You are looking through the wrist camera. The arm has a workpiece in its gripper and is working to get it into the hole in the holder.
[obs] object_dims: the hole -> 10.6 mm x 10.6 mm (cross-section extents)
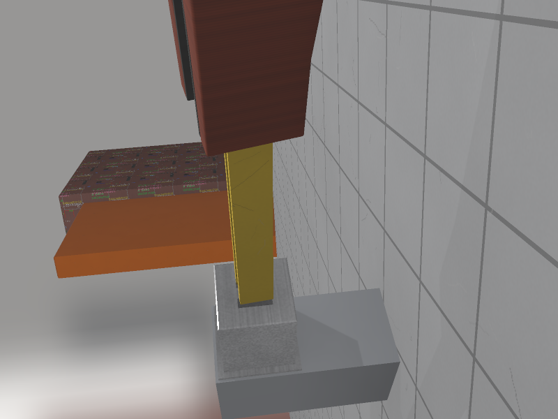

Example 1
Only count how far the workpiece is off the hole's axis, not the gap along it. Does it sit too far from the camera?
No.
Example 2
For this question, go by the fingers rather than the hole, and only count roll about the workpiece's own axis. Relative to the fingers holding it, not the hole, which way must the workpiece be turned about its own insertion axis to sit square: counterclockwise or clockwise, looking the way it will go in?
Counterclockwise
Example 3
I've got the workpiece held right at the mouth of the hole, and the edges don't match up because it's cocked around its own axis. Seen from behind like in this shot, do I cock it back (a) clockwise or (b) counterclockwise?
a
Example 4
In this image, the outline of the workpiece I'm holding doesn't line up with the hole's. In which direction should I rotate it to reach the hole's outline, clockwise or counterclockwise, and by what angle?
Clockwise, 4°.
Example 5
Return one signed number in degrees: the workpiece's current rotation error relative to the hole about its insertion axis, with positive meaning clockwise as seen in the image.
-4
